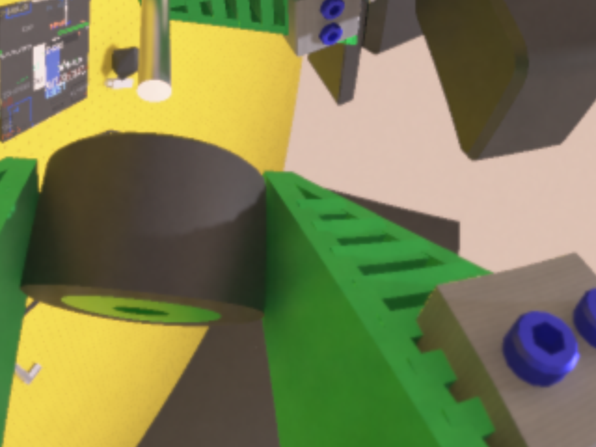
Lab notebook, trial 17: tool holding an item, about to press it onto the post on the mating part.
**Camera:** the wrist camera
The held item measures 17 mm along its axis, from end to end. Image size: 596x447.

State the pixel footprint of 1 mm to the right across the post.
6.2
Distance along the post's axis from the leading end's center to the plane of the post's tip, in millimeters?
19.3 mm
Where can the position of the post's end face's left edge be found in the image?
[137, 90]
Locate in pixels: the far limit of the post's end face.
[154, 101]
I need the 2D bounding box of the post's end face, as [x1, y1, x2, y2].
[137, 80, 171, 101]
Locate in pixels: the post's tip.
[154, 91]
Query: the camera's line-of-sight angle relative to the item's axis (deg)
67.0
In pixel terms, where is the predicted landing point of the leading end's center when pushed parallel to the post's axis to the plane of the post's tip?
[156, 68]
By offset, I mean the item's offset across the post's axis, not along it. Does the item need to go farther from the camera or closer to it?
Farther from the camera, by 5.5 mm.
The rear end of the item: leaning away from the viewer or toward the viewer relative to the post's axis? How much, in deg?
4.9° away
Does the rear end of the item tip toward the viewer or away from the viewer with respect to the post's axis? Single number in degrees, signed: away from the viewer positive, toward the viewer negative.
4.9
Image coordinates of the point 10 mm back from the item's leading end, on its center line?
[147, 257]
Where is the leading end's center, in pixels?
[155, 182]
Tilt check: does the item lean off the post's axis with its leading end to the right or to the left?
right
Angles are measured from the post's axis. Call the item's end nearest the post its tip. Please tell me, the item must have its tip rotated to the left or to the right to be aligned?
To the left.
